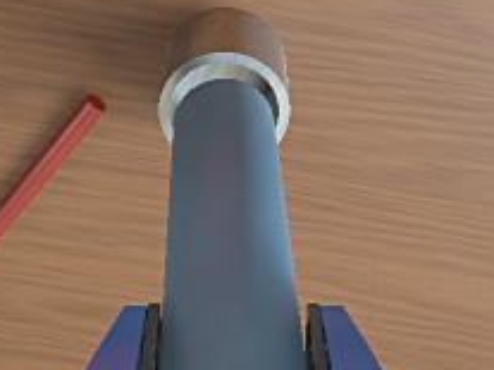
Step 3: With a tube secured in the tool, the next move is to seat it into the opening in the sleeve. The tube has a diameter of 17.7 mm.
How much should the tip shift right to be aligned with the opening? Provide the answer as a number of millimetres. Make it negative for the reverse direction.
0

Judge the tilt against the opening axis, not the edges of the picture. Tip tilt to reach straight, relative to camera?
3° toward the camera.

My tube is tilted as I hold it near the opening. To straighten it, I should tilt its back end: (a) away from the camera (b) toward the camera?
a

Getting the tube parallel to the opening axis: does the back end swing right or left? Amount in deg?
Left, 1°

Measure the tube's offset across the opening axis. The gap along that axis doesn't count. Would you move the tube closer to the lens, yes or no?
No
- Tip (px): (223, 124)
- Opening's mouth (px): (224, 112)
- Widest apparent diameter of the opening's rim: 110 px
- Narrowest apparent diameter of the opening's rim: 97 px
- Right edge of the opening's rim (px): (279, 113)
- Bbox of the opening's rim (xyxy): [169, 62, 279, 159]
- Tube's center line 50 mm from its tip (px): (229, 283)
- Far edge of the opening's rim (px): (223, 159)
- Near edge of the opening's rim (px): (225, 62)
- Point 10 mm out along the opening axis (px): (223, 139)
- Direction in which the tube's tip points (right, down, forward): [-0.02, -0.49, 0.87]

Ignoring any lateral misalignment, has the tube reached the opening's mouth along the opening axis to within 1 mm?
No
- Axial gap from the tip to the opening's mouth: 8 mm
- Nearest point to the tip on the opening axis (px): (223, 132)
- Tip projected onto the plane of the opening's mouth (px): (224, 104)
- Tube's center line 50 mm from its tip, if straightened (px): (219, 301)
